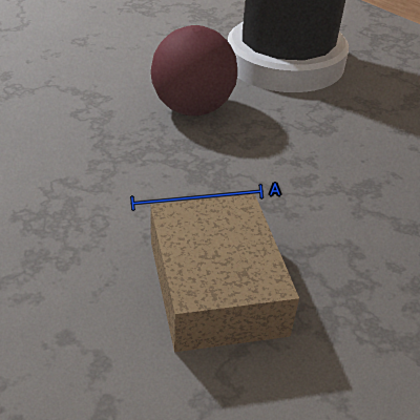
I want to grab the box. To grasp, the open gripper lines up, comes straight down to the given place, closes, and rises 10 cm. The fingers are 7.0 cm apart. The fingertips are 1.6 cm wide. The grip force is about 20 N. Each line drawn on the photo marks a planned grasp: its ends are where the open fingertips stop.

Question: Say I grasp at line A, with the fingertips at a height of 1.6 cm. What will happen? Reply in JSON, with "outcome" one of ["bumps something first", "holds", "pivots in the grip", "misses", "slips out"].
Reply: {"outcome": "misses"}
